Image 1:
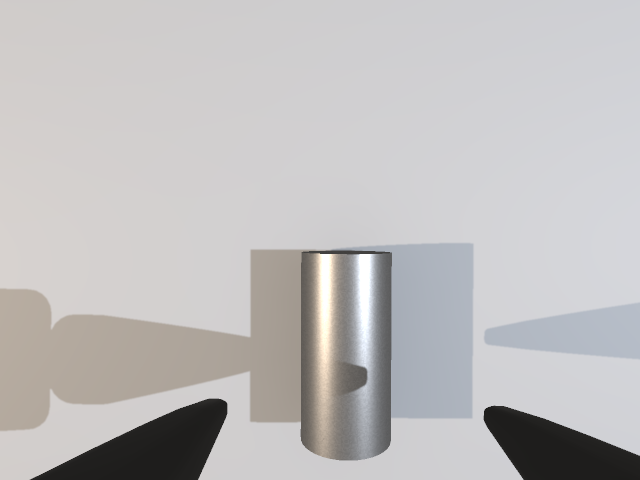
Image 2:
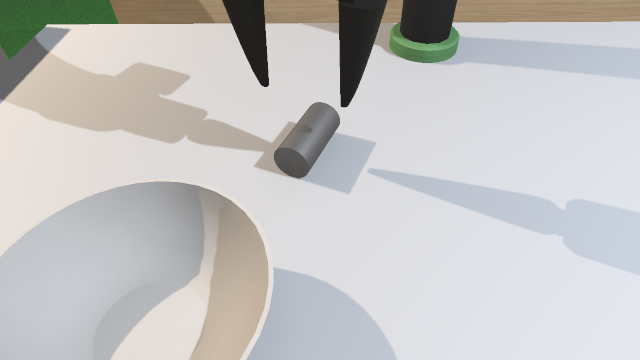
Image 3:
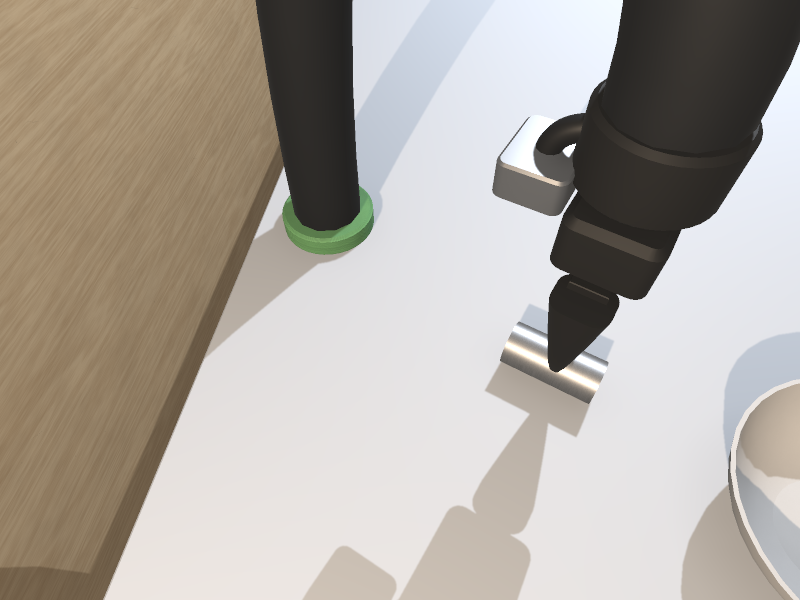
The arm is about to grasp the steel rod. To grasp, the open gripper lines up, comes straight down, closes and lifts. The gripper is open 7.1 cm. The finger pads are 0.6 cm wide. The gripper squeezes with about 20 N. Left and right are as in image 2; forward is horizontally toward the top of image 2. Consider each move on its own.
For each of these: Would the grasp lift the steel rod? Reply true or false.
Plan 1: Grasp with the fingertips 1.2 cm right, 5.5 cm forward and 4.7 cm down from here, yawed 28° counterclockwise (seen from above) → false
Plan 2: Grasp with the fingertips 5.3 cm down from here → true
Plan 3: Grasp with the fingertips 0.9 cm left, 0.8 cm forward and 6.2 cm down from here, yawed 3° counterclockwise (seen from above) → true
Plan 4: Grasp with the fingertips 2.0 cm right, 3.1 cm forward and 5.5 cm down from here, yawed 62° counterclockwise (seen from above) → false
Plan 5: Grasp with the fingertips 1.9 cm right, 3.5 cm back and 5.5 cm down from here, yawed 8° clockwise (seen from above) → false
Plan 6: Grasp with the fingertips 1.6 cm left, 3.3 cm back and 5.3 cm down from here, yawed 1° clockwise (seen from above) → false
